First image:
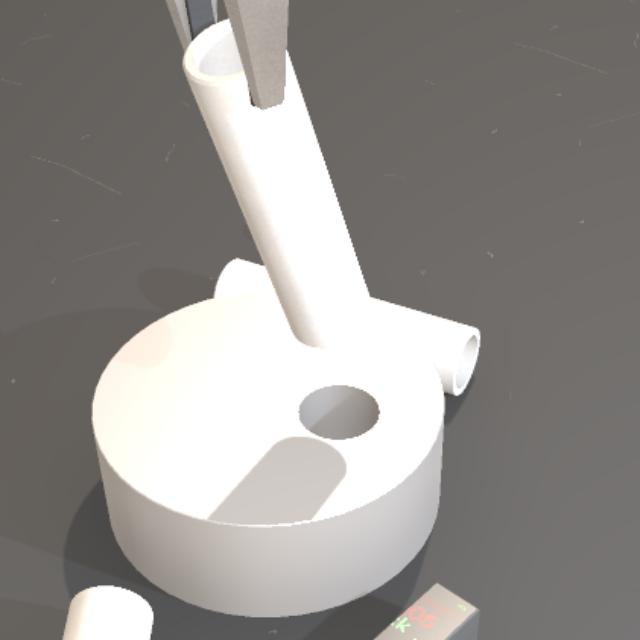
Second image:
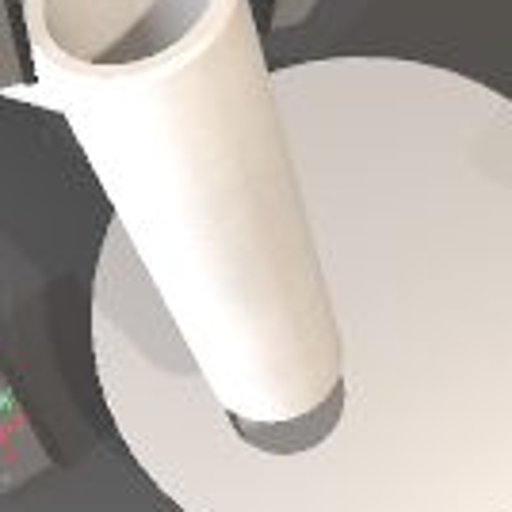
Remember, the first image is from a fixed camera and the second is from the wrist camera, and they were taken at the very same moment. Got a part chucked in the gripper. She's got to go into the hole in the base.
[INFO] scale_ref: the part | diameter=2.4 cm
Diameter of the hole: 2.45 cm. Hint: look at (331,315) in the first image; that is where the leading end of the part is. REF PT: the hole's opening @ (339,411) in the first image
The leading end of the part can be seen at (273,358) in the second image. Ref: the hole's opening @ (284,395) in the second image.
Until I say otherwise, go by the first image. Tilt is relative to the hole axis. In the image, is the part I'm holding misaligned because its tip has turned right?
Yes

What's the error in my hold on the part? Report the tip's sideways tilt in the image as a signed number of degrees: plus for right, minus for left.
13°

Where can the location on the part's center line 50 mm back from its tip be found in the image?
(282,186)

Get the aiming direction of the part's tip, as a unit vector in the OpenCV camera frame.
[0.23, 0.55, 0.80]

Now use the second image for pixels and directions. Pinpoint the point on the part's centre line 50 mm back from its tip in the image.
(213,207)

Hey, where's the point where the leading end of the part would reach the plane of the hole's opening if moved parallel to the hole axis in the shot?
(290,388)

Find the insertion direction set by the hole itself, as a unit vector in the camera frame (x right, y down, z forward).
[0.19, 0.13, 0.97]

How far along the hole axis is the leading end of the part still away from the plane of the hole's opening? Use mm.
36 mm

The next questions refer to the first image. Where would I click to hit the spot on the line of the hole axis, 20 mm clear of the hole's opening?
(338,360)

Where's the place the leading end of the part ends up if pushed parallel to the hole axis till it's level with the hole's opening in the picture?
(333,410)

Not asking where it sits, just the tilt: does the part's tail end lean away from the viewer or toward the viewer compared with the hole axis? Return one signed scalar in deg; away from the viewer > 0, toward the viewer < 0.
-9
